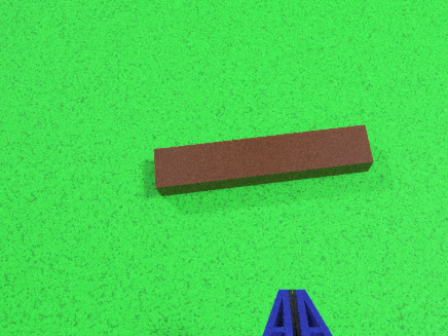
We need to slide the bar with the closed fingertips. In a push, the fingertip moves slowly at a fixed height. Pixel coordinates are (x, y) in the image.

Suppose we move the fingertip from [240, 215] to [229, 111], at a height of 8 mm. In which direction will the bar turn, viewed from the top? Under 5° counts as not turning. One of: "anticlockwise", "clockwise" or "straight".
clockwise
